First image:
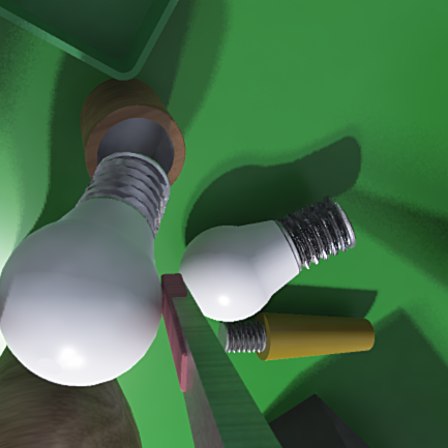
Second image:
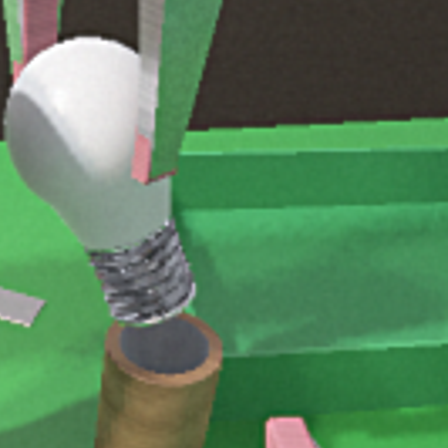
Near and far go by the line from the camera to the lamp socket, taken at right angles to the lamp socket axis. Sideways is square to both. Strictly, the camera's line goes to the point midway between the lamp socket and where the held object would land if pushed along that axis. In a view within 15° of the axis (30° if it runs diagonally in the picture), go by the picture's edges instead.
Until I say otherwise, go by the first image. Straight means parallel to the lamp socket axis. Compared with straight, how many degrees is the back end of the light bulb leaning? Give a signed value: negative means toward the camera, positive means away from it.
+6°
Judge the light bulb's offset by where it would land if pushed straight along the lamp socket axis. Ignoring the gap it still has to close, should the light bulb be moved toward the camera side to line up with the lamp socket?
Yes
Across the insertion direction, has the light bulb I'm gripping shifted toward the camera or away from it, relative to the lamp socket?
It has shifted away from the camera.
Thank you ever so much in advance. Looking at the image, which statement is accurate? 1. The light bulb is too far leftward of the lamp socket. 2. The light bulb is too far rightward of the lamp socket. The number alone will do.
1
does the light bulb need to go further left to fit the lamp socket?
no
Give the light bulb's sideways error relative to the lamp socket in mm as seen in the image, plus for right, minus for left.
-3.8 mm
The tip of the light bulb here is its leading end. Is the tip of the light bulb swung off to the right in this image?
Yes.
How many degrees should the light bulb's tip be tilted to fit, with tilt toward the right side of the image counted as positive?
-25°
